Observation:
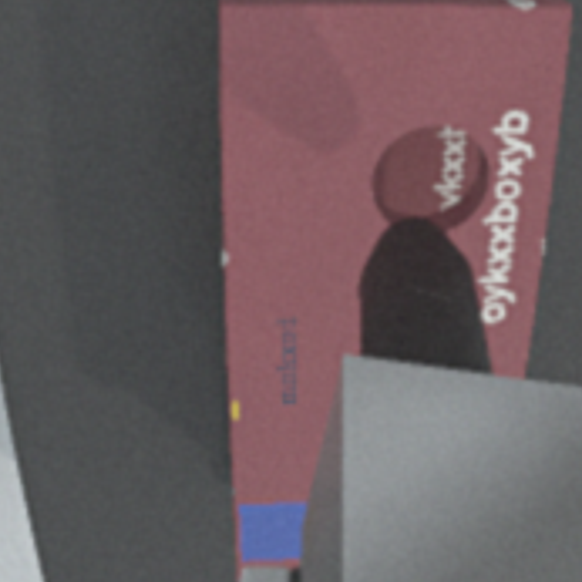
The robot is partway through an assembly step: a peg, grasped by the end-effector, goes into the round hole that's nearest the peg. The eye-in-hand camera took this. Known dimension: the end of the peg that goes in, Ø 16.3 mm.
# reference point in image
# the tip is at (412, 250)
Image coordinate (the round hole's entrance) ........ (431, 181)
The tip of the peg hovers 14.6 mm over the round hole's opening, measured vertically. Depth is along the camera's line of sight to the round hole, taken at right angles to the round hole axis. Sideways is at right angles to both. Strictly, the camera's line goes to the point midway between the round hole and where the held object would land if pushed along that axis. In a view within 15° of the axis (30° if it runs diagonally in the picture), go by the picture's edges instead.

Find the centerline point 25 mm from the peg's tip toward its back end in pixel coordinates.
(424, 350)
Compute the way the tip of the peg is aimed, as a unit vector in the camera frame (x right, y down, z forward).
[0.00, -0.43, 0.90]
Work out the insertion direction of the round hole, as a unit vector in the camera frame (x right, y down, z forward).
[-0.12, -0.40, 0.91]
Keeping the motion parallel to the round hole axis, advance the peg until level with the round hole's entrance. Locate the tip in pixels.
(396, 205)
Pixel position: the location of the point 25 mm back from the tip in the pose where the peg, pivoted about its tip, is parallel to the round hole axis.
(447, 345)
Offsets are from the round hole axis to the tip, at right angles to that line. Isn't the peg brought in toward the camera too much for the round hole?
No
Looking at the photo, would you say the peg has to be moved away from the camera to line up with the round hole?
No
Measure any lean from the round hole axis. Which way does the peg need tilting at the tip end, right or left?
Left
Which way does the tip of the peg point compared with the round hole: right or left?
Right
